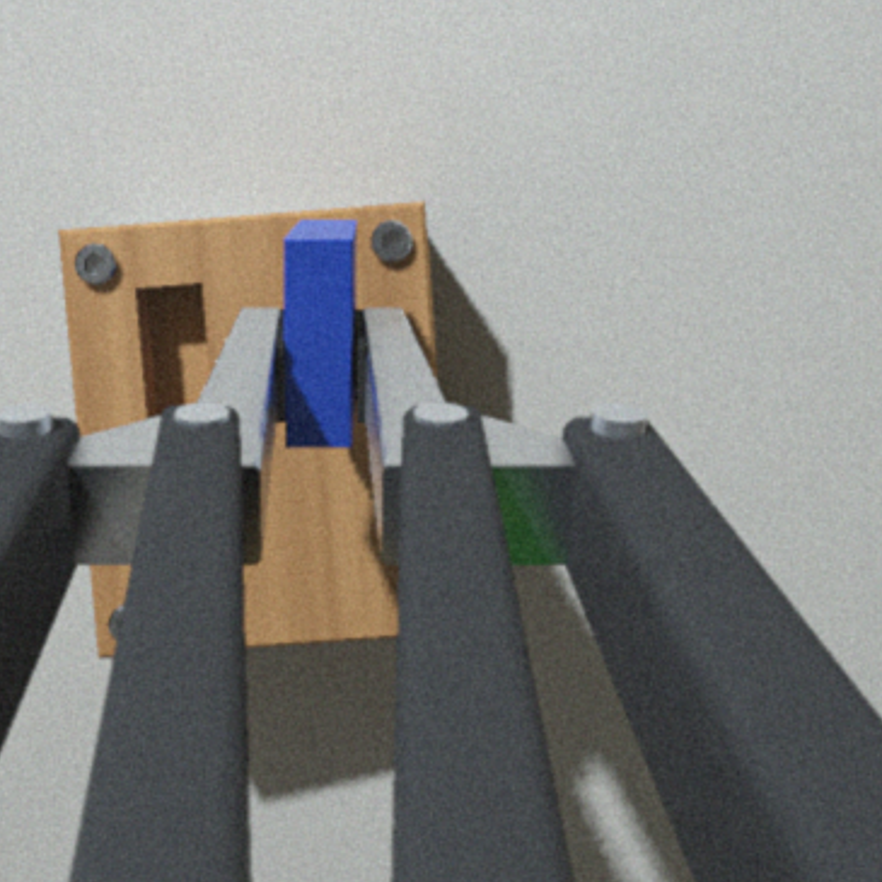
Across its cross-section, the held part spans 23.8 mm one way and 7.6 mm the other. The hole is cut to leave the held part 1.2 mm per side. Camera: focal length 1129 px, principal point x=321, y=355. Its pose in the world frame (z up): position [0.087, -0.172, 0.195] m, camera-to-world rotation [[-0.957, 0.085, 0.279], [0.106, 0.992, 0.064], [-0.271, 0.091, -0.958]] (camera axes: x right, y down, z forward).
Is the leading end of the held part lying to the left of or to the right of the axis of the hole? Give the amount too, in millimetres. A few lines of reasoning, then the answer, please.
Leading end at x=328, y=306, hole at x=176, y=373
Gap along the axis ≈ 11.6 mm
Pushed straight in, it lands at x=329, y=304
Its miss has a component of 153.9 px right
Scale that way ≈ 6.72 px/mm
Offset = 153.9 / 6.72 = 22.9 mm
So: Right, 22.9 mm

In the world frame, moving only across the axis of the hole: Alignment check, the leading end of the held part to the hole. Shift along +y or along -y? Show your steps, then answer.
Move right ≈ -22.9 mm, along [-0.96, 0.11, -0.25]
Move toward the bottom of the picture ≈ 10.3 mm, along [0.10, 0.99, 0.02]
y: -22.9 × 0.11 + 10.3 × 0.99 = 7.7 mm
So: +y

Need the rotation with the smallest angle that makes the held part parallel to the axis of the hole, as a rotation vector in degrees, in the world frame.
[6, -2, 2]

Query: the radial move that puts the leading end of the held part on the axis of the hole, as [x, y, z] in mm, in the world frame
[23.1, 7.8, 6.0]

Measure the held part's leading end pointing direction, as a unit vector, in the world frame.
[0.21, -0.12, -0.97]

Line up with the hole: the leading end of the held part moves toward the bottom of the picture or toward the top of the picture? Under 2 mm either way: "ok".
Down

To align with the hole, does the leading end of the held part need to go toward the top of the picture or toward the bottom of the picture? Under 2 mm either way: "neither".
Down

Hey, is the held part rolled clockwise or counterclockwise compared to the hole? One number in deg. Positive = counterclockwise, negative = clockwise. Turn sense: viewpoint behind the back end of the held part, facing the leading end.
-5

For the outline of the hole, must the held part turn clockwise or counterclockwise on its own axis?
Counterclockwise

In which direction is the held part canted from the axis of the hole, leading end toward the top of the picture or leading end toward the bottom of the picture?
Up

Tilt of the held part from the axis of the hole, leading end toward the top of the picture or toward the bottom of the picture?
Up

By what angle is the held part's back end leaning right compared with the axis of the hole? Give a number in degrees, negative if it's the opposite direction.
-2

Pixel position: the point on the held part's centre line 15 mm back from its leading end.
x=324, y=324

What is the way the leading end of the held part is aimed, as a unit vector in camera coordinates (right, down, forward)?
[0.05, -0.19, 0.98]

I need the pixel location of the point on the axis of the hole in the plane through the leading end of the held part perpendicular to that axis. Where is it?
x=163, y=380
